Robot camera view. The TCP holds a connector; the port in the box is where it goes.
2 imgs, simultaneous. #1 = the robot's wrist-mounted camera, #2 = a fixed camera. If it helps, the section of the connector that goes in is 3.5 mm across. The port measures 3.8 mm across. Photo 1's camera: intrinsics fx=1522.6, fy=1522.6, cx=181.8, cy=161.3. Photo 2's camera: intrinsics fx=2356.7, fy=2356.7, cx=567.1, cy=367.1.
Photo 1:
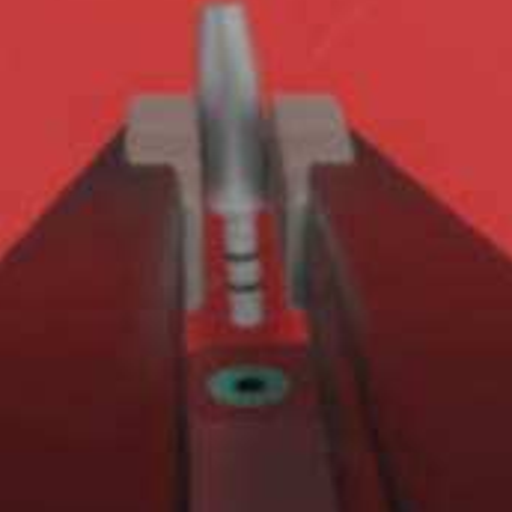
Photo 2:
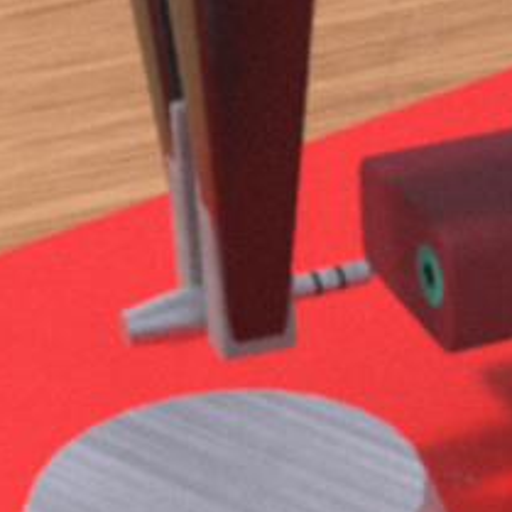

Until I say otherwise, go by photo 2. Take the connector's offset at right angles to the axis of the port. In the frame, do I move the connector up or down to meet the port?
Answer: down

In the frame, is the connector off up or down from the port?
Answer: up

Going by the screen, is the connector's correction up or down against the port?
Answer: The correction is down on the screen.

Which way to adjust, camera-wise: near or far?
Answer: Far.

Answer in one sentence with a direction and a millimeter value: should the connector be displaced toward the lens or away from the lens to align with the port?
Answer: It should be displaced 1.3 mm away from the lens.

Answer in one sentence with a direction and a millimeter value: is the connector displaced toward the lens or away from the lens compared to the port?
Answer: It is displaced 1.3 mm toward the lens.

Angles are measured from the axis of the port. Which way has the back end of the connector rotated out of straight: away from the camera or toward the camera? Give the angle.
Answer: Toward the camera, 2°

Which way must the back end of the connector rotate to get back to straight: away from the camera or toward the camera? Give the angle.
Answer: Away from the camera, 2°

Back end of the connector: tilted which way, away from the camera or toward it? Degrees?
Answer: Toward the camera, 2°
